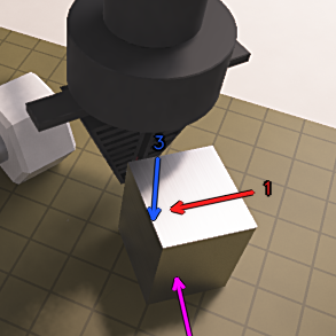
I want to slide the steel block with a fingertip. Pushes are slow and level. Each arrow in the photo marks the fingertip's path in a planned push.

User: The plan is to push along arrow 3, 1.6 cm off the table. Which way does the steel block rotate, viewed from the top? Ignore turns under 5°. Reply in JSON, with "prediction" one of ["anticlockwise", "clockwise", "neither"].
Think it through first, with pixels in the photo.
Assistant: The push goes from [157, 158] to [153, 218].
In the photo, it goes mostly down.
The center of mass is at [178, 227]. Projected to the push's height, it's at [174, 241].
The push's line passes left of the center of mass.
Pushing down, left of the center of mass, turns it counterclockwise.
Answer: {"prediction": "anticlockwise"}
